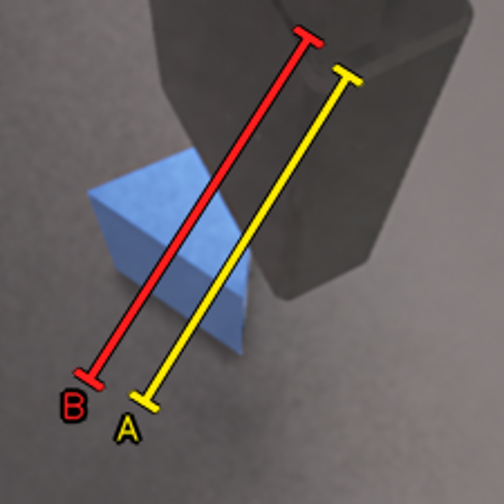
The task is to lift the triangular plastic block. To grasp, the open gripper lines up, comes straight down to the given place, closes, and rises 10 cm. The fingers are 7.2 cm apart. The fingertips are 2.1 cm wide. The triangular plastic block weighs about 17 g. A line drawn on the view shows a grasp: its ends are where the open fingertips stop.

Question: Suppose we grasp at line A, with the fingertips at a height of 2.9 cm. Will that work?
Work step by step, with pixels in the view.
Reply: Open fingertips: [144, 401] and [348, 75]
Way in: clear.
The fingers overlap it by 1.6 cm from their tips.
Width at the pads: 2.7 cm
Once gripped, the pads press on it head-on.
Weight: about 17 g
Center of mass: [200, 243], 0.6 cm horizontally from the middle of where it's gripped
The pads can hold that.
Answer: Yes
